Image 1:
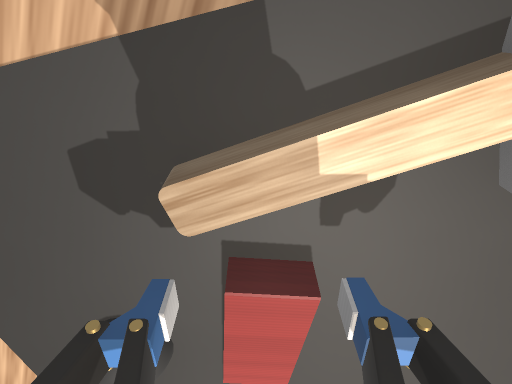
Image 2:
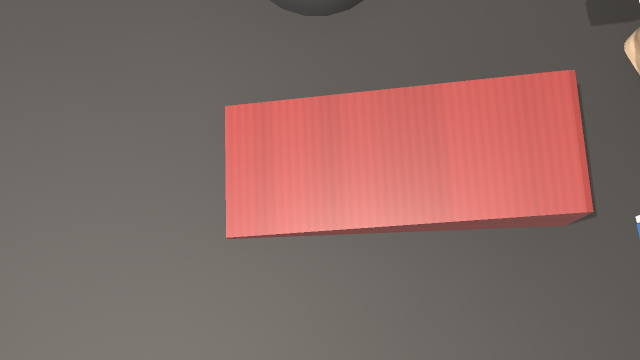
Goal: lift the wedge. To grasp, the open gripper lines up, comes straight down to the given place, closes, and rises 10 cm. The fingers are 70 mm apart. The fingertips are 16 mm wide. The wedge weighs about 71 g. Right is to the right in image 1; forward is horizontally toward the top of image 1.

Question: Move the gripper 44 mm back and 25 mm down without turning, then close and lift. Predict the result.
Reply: It's held firmly, and lifts cleanly.

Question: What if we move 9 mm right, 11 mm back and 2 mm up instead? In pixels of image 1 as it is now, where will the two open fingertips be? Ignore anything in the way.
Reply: (199, 314) and (356, 312)

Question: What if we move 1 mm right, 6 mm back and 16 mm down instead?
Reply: (186, 277) and (330, 275)

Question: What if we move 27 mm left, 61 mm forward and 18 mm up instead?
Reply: (41, 187) and (285, 185)

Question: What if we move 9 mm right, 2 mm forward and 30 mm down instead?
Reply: (206, 244) and (342, 243)

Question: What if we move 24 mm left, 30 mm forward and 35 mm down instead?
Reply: (136, 193) and (280, 191)
